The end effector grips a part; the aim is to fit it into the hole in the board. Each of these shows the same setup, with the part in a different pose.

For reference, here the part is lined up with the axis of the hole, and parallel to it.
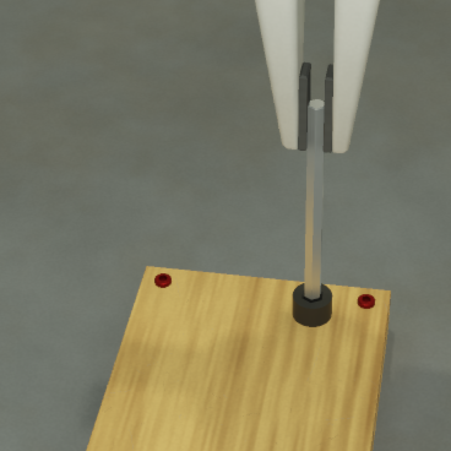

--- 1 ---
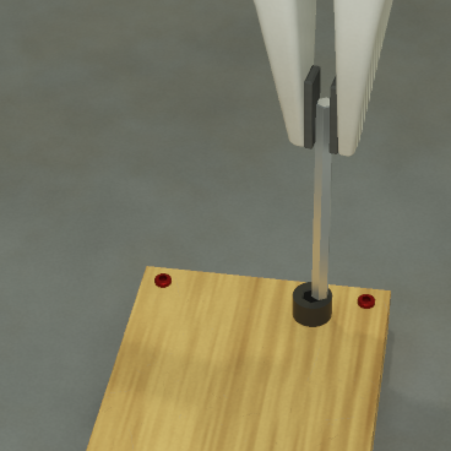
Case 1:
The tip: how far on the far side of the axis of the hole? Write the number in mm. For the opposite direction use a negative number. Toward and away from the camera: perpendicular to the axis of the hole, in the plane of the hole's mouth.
-0.1
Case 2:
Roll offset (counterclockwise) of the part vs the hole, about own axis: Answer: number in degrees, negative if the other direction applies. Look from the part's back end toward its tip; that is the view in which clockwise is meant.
-1.7
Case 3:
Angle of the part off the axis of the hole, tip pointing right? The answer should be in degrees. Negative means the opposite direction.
-0.1
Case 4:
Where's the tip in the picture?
(319, 295)

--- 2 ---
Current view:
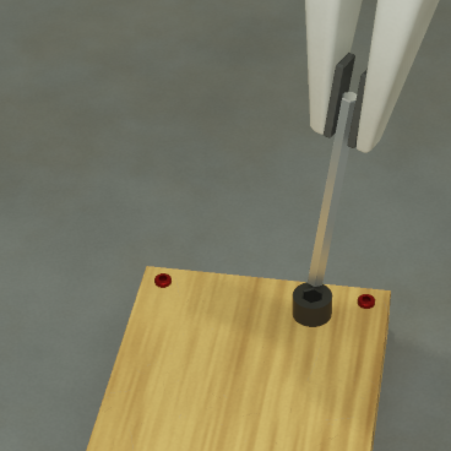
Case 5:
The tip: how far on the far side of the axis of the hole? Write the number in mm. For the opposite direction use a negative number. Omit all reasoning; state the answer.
4.0
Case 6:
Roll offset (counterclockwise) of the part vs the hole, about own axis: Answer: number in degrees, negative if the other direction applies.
1.0
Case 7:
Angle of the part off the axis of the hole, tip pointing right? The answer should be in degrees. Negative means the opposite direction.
-6.9
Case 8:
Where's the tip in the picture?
(315, 281)

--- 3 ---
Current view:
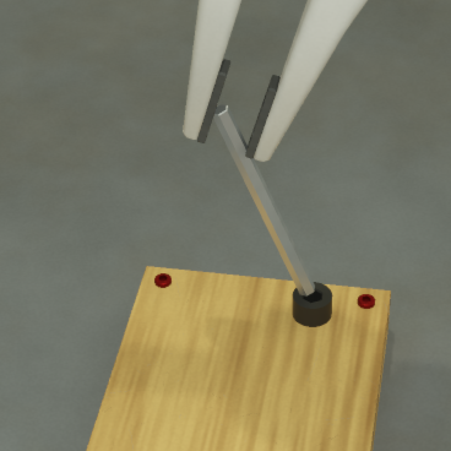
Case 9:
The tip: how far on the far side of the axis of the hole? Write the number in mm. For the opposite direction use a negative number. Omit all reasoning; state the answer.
0.6
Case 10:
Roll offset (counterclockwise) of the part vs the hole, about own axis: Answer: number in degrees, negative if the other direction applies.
4.5
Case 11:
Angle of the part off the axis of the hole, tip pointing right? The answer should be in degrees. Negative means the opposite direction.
21.1
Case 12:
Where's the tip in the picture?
(307, 290)

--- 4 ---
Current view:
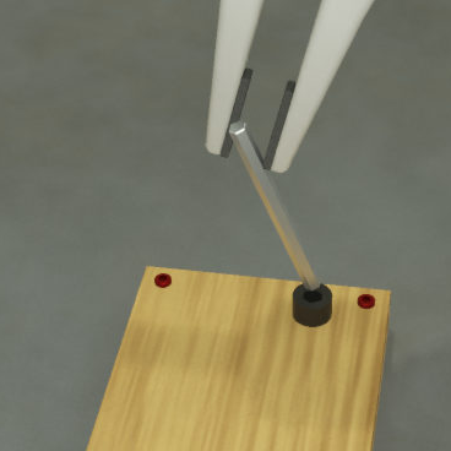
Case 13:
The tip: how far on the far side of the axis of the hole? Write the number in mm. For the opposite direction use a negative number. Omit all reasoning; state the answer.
1.8
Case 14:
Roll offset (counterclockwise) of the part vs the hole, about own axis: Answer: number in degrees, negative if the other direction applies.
0.0
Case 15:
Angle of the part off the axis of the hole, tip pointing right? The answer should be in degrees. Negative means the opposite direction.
17.8
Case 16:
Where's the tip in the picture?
(313, 284)

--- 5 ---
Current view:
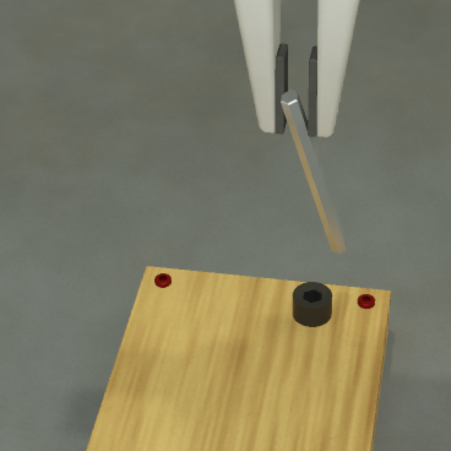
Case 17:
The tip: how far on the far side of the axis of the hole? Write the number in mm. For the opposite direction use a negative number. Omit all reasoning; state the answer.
8.7
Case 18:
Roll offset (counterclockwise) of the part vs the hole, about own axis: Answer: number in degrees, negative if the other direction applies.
0.0
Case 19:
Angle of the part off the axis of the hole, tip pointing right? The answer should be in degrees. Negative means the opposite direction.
12.3
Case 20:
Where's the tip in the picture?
(339, 247)

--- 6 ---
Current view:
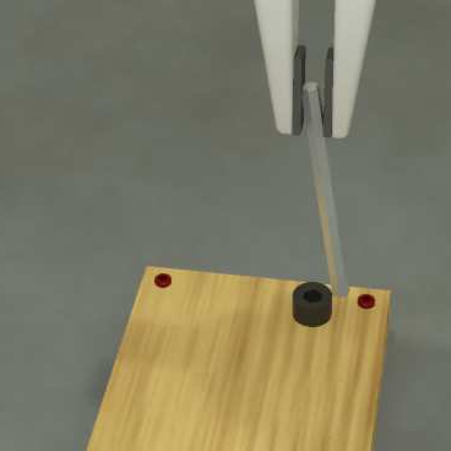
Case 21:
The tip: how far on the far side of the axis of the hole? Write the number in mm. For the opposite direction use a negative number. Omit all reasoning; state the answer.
-2.6
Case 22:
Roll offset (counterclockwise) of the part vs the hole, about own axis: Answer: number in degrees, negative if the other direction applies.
-3.0
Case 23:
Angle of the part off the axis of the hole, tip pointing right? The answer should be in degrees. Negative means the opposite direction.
8.8
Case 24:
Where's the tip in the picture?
(341, 293)

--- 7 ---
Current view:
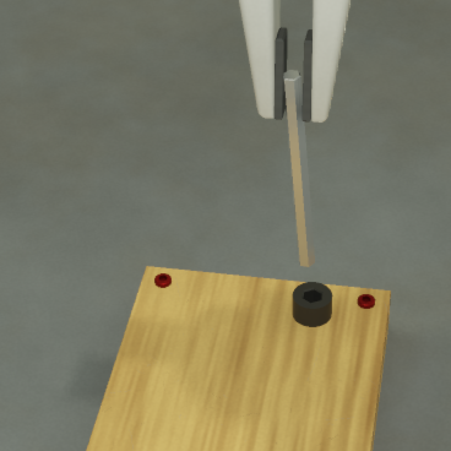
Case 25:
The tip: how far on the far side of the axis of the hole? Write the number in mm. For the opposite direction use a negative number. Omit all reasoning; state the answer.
3.9
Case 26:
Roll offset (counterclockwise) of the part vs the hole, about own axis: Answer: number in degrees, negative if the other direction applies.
20.3
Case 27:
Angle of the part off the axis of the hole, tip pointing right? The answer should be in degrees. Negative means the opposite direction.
4.1
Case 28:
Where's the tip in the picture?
(306, 262)
